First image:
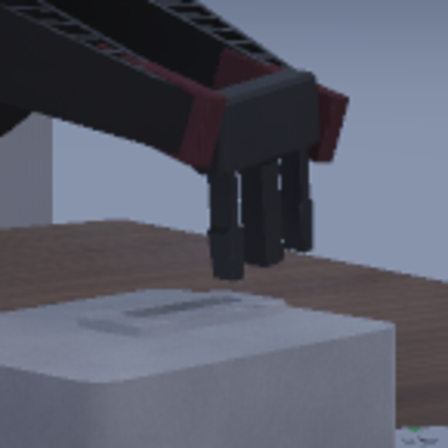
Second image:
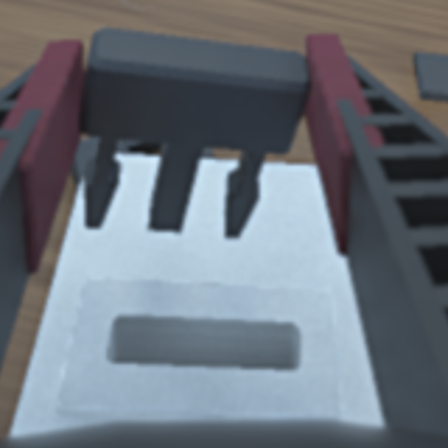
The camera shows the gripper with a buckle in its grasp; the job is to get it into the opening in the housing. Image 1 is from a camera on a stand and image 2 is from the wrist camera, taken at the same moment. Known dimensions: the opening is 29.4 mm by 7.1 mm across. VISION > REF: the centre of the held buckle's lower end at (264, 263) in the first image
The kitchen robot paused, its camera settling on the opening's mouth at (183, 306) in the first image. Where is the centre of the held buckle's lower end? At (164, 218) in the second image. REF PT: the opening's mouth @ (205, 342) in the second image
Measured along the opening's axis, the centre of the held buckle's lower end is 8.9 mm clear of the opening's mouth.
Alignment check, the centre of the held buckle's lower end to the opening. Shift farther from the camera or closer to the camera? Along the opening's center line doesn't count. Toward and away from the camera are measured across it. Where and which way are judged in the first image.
farther
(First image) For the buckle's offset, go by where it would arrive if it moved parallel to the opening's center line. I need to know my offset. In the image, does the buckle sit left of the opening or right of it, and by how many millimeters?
Right of it, 15.9 mm
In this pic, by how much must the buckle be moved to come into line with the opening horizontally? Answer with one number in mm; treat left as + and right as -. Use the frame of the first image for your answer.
+15.9 mm
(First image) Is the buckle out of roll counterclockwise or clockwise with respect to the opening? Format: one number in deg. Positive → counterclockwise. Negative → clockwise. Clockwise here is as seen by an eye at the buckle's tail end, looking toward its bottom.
4.2
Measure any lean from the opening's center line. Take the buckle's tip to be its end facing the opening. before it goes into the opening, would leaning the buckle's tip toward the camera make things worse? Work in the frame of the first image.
no
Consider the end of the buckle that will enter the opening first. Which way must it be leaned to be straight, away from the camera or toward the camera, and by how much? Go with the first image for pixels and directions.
Toward the camera, 7.4°
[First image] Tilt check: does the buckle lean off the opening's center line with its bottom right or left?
right
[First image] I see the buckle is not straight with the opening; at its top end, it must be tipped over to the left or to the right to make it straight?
It must be tipped to the right.
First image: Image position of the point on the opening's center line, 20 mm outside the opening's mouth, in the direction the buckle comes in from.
(183, 203)
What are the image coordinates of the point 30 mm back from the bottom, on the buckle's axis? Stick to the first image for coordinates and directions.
(255, 110)
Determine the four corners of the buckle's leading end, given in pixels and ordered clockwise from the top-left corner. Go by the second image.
(89, 197), (239, 210), (240, 240), (83, 228)
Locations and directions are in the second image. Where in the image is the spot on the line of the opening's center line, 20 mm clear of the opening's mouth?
(213, 262)
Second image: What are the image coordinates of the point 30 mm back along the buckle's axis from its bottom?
(198, 81)
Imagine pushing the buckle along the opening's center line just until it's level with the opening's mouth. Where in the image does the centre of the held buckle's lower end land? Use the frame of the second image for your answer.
(163, 252)
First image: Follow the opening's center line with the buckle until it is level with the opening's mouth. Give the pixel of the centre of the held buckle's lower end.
(264, 309)
